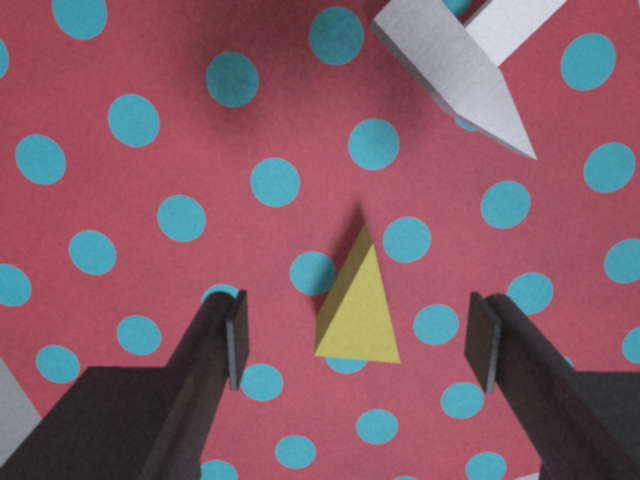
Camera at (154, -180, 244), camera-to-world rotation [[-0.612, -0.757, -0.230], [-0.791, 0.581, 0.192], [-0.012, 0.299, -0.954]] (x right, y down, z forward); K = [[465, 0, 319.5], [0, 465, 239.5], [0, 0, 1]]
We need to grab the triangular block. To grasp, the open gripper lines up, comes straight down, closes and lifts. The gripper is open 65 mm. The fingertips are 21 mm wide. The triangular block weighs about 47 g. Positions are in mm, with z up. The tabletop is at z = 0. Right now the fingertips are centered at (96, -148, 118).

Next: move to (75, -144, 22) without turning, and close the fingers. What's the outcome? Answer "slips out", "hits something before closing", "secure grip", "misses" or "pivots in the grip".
secure grip
